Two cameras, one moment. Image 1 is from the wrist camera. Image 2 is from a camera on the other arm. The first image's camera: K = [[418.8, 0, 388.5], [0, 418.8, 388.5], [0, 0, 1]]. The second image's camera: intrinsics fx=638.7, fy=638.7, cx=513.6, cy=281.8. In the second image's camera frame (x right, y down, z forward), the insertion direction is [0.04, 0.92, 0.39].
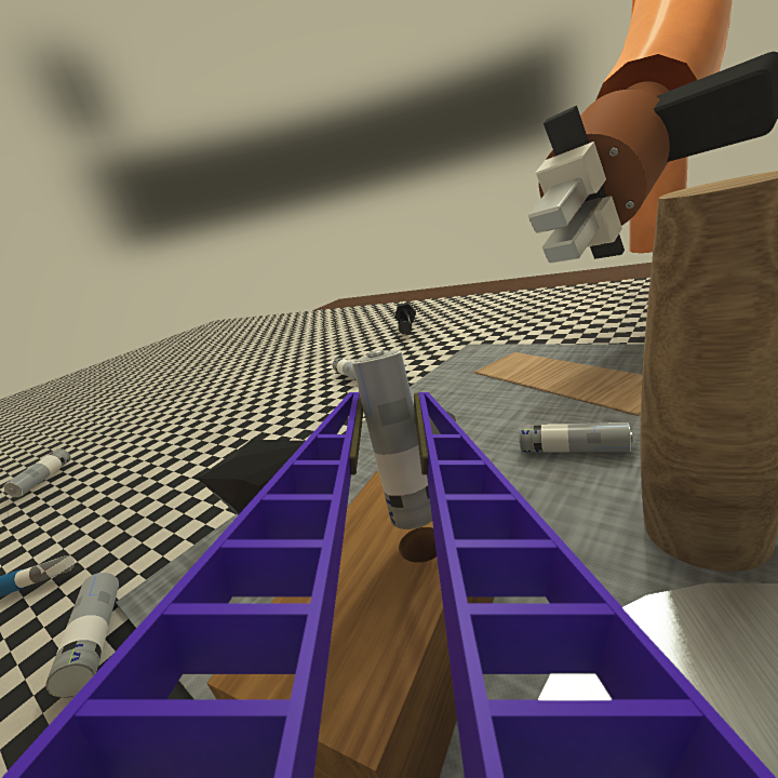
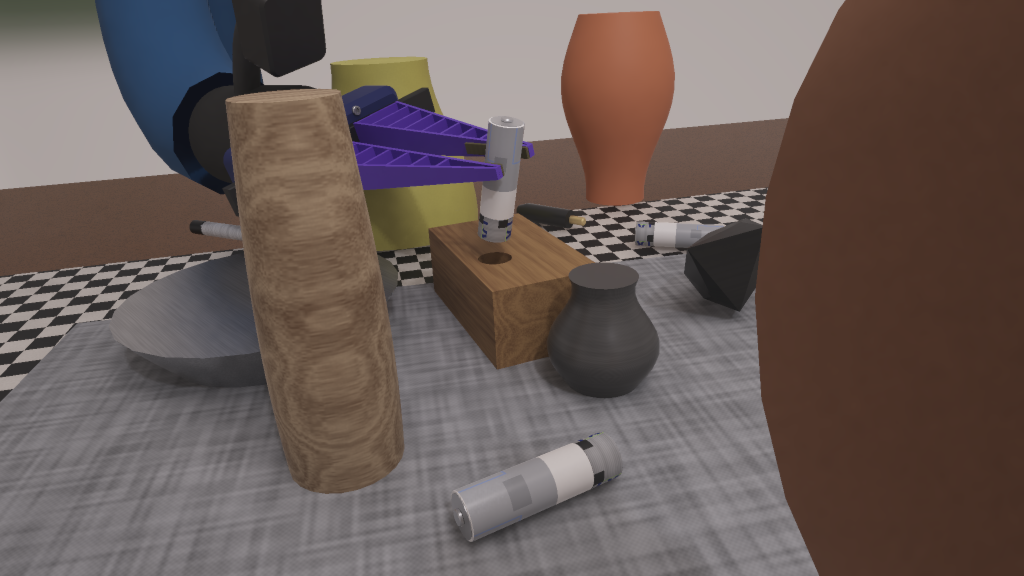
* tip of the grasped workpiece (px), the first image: (414, 517)
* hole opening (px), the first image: (422, 543)
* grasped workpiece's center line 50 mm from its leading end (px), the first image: (376, 355)
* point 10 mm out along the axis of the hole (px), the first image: (415, 518)
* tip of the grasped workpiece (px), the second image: (494, 235)
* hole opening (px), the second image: (495, 258)
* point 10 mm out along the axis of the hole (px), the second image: (493, 236)
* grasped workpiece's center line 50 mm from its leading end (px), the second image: (506, 121)
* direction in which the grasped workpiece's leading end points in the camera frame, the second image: [-0.12, 0.85, 0.51]
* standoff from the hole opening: 10.4 mm
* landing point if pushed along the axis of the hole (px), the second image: (495, 258)
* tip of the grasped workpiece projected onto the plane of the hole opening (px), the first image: (421, 543)
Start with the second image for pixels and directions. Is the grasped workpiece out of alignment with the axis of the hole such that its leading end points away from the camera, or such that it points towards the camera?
away
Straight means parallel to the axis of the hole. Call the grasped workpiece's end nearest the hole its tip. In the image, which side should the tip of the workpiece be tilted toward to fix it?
Right
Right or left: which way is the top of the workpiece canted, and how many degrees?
Right, 9 degrees
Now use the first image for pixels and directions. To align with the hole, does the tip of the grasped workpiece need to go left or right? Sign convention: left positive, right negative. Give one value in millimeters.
-0.1
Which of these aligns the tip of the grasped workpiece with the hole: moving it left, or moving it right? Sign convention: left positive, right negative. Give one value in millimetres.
-0.1
